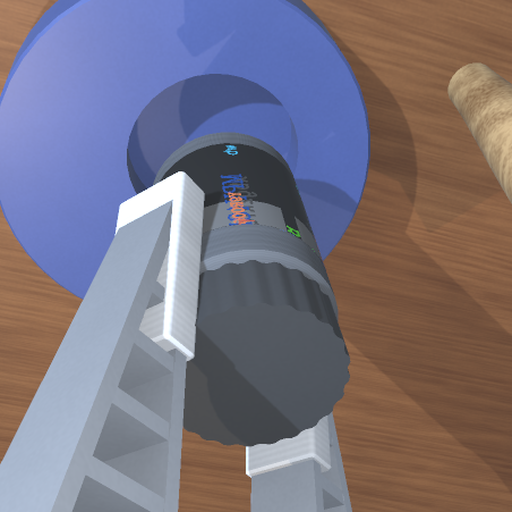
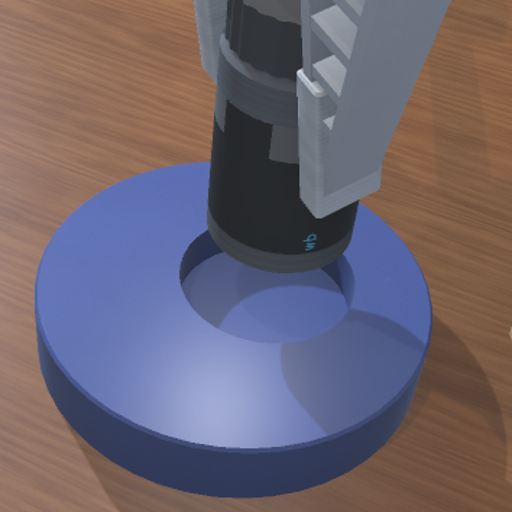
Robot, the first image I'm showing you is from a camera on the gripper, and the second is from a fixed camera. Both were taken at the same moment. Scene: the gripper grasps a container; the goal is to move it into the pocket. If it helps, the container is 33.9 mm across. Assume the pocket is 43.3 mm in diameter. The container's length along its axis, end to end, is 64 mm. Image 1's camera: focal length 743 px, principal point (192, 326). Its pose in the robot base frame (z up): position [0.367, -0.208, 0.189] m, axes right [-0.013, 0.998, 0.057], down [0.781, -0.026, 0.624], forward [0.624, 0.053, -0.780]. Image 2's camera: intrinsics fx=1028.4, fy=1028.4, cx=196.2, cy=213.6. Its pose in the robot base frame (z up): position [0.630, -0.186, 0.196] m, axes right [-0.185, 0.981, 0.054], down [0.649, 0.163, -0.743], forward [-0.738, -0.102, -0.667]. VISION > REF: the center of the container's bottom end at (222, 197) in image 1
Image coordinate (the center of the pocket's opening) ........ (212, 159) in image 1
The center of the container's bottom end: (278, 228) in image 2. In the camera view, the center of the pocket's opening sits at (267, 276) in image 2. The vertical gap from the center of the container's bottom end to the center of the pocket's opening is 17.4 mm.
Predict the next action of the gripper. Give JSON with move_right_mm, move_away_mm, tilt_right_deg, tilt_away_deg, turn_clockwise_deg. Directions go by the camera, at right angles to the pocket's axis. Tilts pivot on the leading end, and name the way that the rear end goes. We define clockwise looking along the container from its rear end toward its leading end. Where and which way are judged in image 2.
{"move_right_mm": -1.0, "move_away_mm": 1.2, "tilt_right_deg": 0, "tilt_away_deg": 0, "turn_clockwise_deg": 0}

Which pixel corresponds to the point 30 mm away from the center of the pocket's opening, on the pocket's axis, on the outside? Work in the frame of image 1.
(223, 220)

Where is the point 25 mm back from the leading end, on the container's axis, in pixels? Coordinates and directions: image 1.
(232, 255)

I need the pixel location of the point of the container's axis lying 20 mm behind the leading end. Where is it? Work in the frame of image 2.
(287, 160)

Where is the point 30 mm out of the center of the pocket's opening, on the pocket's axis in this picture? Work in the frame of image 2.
(280, 183)

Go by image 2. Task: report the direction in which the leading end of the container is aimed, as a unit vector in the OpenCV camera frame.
[-0.05, 0.75, 0.66]

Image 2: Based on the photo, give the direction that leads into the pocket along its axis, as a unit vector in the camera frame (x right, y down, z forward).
[-0.05, 0.74, 0.67]

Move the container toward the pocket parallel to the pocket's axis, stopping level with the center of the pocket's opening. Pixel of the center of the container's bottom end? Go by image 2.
(270, 280)

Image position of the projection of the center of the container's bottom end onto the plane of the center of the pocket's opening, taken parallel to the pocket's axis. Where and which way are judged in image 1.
(216, 163)

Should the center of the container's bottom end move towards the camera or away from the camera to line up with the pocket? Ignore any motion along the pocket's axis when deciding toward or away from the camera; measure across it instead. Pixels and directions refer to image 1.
towards
